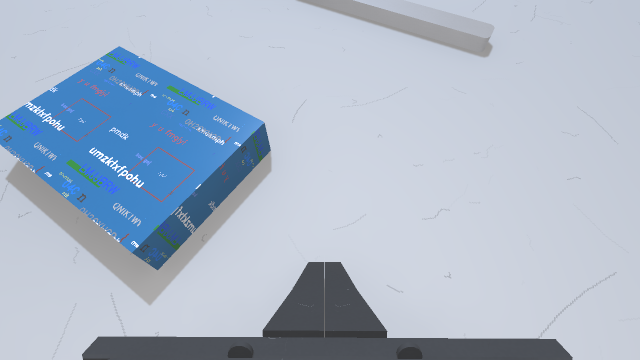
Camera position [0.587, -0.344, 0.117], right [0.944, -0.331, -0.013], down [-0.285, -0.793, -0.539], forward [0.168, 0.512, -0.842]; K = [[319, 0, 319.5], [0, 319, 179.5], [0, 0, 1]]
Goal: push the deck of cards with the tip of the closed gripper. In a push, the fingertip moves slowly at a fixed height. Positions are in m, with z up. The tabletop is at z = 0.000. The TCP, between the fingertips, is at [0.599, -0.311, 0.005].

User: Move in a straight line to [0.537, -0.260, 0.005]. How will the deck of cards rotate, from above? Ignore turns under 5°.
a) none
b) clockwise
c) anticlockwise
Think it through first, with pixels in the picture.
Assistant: The push goes from [324, 267] to [139, 199].
In the picture, it goes mostly left.
The center of mass is at [135, 141]. Projected to the push's height, it's at [140, 147].
The push's line passes below the center of mass.
Pushing left, below the center of mass, turns it clockwise.
Answer: b

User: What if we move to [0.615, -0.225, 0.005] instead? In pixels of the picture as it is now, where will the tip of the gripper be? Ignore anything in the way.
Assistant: [296, 97]
